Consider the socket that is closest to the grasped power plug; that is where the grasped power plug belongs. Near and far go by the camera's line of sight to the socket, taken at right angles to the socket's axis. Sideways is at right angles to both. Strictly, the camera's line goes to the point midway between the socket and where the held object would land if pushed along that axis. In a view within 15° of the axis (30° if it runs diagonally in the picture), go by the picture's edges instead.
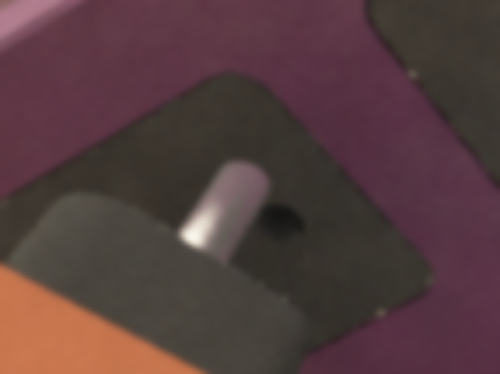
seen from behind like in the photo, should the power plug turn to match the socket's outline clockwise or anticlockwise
clockwise
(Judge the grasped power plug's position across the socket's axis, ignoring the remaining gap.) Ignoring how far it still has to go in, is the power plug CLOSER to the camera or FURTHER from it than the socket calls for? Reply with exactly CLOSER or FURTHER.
CLOSER
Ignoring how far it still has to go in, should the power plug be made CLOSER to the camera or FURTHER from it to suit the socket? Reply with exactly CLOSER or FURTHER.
FURTHER
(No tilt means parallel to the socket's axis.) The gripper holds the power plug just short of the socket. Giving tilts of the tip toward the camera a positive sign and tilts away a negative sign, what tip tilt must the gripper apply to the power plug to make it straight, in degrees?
-9°
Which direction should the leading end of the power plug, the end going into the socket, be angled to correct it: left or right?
left
